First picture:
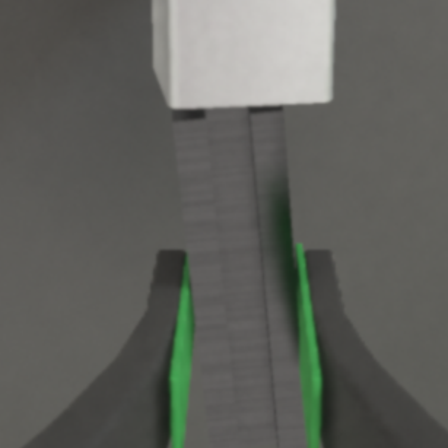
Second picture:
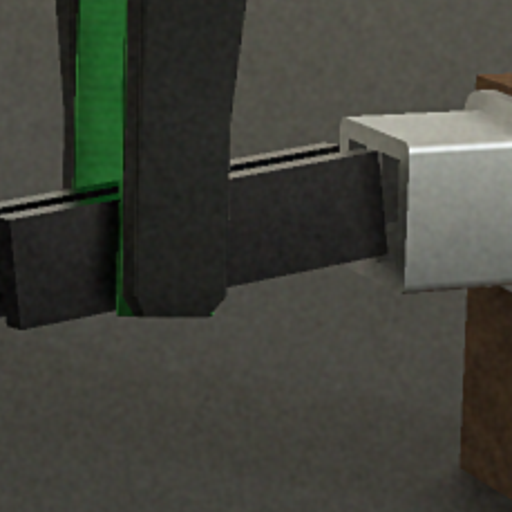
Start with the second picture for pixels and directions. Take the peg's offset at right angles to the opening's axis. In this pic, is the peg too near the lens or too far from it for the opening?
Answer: Too far
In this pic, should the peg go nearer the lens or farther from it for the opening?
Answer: Nearer
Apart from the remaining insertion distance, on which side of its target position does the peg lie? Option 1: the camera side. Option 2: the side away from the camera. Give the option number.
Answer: 2
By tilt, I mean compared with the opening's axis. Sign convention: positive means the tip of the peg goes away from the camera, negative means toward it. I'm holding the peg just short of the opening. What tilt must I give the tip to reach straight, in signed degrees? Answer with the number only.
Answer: -5
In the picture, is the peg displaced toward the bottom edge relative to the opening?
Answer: No
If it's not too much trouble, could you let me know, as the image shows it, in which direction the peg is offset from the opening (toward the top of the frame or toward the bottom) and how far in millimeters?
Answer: Toward the top of the frame, 0.7 mm
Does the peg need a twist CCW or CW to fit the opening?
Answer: It needs a 6° twist CW.
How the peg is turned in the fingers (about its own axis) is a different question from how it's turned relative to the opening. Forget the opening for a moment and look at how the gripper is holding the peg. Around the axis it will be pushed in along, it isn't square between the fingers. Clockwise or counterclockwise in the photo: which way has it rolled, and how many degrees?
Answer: clockwise, 4 degrees
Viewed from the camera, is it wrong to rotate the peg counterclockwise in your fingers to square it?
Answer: No
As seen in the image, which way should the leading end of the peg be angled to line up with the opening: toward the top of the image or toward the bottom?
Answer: bottom
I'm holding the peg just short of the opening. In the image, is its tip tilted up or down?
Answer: Up
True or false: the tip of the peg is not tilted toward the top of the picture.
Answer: False
